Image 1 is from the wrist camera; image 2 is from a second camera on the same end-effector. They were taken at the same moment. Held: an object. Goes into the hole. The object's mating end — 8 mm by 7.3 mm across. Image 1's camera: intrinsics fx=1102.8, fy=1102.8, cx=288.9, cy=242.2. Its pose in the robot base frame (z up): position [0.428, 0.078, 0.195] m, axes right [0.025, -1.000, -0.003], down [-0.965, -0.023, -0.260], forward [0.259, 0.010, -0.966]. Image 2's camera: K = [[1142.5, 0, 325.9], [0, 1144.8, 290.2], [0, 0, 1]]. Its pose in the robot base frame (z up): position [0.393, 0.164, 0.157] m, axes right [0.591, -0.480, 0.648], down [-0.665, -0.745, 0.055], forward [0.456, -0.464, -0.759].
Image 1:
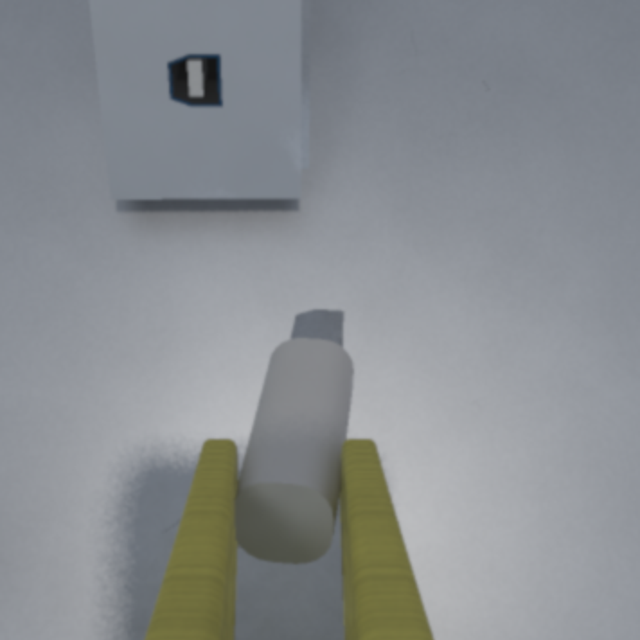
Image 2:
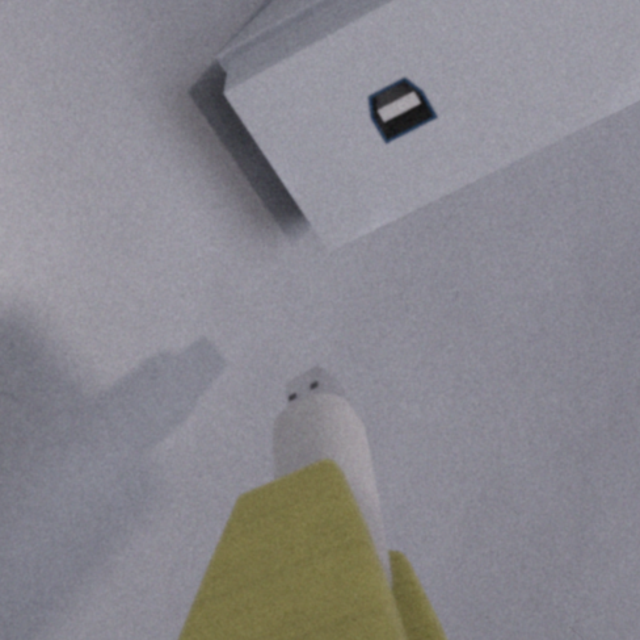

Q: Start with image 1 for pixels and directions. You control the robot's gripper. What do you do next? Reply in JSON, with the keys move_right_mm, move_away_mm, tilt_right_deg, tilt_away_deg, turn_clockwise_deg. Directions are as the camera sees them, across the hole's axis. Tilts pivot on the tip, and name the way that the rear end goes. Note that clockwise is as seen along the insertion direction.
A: {"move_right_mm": -21.6, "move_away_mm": -25.3, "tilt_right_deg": 7, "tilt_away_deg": 8, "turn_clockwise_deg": 0}
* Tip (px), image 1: (319, 331)
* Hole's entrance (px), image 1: (195, 80)
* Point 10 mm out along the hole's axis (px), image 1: (190, 108)
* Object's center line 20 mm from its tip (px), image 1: (305, 404)
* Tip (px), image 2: (314, 391)
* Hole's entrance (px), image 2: (399, 109)
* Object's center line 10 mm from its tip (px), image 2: (318, 425)
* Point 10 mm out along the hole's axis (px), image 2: (402, 136)
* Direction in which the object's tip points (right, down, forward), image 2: [-0.06, -0.39, 0.92]
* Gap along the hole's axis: 32.5 mm
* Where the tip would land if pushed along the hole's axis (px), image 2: (315, 273)
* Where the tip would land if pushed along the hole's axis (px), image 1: (315, 218)
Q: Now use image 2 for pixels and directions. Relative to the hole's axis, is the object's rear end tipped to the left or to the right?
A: Right
